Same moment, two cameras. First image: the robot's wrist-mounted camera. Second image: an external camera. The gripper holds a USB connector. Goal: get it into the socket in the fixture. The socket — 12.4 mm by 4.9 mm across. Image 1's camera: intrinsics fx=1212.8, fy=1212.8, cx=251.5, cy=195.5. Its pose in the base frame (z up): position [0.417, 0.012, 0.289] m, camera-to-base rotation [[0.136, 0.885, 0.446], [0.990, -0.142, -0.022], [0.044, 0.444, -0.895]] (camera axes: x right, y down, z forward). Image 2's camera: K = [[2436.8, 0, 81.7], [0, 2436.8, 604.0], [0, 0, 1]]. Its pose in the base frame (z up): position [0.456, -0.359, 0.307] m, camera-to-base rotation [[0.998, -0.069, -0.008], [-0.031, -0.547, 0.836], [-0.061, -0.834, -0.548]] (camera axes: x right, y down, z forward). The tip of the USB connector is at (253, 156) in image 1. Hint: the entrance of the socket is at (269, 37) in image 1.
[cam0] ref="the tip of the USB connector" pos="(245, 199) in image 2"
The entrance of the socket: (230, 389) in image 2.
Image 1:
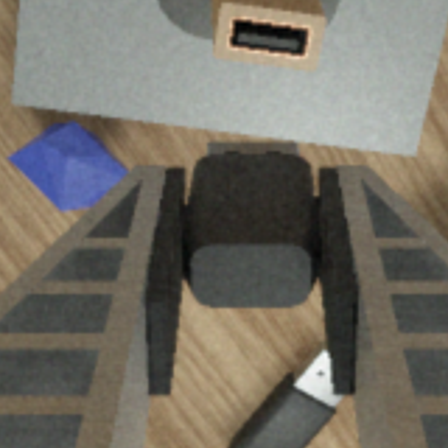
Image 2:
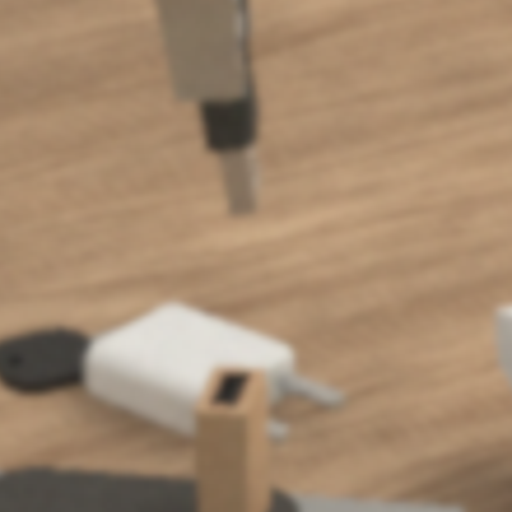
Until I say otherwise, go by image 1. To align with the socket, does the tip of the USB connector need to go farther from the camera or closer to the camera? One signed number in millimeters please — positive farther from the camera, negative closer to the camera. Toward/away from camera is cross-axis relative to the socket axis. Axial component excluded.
-3.1

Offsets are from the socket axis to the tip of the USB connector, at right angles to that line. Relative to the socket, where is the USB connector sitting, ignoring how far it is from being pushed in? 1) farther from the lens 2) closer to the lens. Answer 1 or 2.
1

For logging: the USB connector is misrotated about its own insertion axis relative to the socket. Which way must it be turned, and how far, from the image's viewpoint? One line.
clockwise 9.0 degrees

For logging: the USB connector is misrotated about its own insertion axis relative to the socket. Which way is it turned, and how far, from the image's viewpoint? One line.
counterclockwise 9.0 degrees

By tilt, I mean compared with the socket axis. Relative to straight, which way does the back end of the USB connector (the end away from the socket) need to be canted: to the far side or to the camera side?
Far side

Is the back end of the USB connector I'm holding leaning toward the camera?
Yes.
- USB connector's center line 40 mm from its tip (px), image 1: (251, 271)
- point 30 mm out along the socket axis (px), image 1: (282, 109)
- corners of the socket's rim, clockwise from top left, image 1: (233, 17), (310, 28), (305, 57), (228, 46)
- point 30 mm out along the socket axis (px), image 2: (225, 229)
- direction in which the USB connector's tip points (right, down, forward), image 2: [0.20, 0.80, 0.57]
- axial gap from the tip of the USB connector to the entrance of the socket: 37.3 mm
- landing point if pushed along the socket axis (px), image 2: (250, 400)
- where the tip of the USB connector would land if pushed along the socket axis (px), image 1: (242, 60)
